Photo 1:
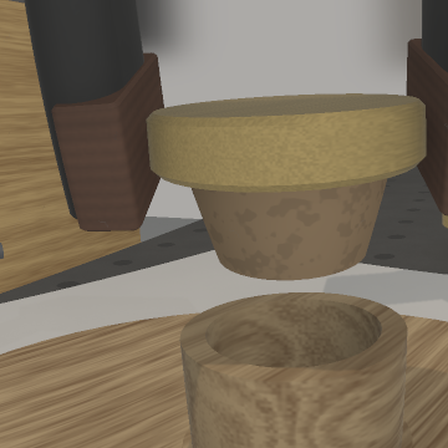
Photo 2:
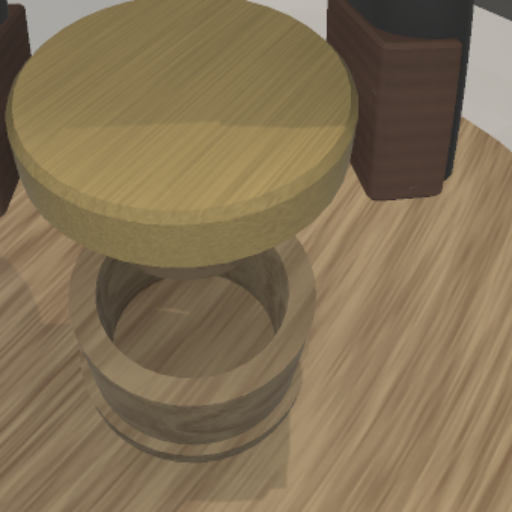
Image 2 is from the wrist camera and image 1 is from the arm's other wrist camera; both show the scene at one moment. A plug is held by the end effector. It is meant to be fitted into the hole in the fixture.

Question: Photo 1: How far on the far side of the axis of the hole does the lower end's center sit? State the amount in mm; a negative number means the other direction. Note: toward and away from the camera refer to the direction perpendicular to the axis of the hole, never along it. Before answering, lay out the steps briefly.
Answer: Photo 1: lower end at [292, 251], hole at [293, 328]
Photo 2: lower end at [186, 211], hole at [191, 287]
Let g be the gap along the axis, d the offset away from photo 1's camera, and s the offset to the right in photo 1
s ≈ 0.3 mm
In photo 1 it looks 12.2 mm out along the axis: 0.92 g + 0.39 d = 12.2
In photo 2 it looks 10.7 mm out along the axis: 0.47 g - 0.88 d = 10.7
Solving: g = 15.0 mm, d = -4.1 mm
Answer: -4.1
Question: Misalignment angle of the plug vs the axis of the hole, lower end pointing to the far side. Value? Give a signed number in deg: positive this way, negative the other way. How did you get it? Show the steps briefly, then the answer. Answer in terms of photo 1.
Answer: If it were straight, the plug would be seen about 75° from end-on
It's seen about 70° from end-on
Its back end leans 75 - 70 = 5° to the near side, so its lower end points to the far side
Answer: 5
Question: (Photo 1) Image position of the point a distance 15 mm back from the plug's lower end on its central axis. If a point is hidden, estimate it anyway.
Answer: [288, 157]
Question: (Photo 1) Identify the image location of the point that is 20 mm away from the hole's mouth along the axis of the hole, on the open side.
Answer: [289, 215]
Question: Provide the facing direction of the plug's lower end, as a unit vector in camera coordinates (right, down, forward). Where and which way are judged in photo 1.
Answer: [0.06, 0.99, 0.13]
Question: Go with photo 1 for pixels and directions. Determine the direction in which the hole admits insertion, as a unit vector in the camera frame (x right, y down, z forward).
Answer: [0.05, 1.00, 0.03]
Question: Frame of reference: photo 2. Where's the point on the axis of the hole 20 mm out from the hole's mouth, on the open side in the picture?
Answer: [188, 215]
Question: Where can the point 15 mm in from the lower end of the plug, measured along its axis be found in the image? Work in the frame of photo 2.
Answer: [183, 133]
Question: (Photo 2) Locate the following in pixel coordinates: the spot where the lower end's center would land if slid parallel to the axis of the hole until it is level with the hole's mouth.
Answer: [189, 265]
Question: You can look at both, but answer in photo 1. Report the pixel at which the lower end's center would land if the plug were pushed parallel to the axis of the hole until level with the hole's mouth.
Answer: [295, 338]
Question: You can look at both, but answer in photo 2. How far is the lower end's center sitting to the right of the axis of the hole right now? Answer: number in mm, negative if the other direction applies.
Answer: -0.3
